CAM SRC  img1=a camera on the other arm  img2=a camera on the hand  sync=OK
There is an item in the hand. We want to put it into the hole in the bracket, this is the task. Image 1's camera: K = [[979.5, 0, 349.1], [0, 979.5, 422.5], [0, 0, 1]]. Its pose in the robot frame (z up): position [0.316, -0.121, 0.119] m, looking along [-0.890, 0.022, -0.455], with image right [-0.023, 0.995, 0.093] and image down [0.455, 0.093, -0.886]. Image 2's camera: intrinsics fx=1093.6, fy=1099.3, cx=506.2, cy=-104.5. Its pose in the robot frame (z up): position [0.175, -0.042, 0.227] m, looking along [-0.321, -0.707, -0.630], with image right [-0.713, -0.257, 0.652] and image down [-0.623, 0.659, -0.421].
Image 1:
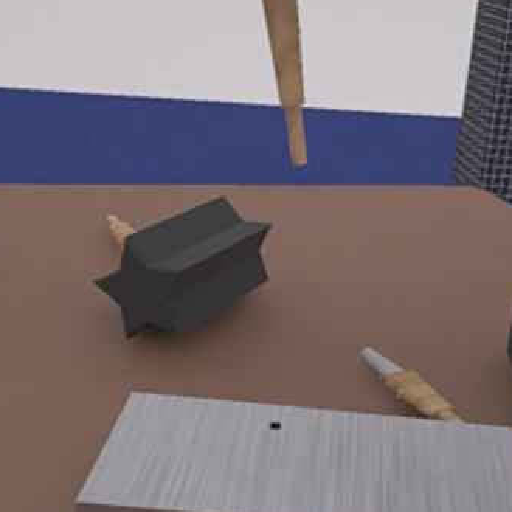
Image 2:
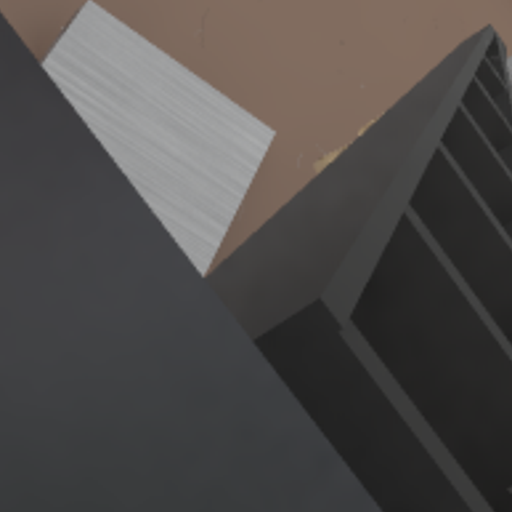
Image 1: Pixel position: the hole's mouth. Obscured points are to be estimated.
x=275, y=425
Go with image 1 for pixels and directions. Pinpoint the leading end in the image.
x=299, y=164
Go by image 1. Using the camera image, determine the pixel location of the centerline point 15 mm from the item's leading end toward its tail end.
x=290, y=88
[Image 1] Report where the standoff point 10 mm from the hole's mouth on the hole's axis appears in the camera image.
x=277, y=387
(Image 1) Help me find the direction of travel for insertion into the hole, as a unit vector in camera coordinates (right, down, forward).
[-0.09, 0.89, 0.45]
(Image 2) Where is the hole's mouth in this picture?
x=161, y=247
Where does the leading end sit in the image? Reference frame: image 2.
x=322, y=171
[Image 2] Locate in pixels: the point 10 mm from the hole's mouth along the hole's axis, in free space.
x=184, y=236
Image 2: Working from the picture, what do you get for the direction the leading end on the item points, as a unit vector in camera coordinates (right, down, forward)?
[-0.78, 0.46, 0.43]
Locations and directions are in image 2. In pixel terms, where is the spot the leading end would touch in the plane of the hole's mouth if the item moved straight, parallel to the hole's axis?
x=154, y=252
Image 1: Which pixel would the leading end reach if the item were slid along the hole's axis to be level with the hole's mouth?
x=281, y=427
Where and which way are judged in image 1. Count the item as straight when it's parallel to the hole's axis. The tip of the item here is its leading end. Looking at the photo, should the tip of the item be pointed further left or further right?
It should be pointed further left.
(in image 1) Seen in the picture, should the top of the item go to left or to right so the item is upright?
right
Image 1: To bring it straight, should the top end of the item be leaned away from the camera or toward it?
Lean it 8 degrees toward the camera.
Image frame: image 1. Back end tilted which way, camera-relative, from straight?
Away from the camera.
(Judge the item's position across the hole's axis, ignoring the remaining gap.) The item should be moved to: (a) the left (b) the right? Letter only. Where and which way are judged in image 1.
a
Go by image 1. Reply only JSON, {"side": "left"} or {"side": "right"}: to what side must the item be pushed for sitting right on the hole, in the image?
{"side": "left"}
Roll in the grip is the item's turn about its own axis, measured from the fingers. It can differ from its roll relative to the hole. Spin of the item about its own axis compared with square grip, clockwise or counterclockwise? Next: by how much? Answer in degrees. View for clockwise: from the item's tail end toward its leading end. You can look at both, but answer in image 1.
Can't tell exactly from this view: probably between 26° clockwise and 7° counterclockwise. I'd look again from closer, or from another side.
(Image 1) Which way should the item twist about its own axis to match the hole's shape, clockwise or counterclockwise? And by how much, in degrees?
Hard to tell from this view: probably between 12° counterclockwise and 44° counterclockwise. A closer look or another angle would help.
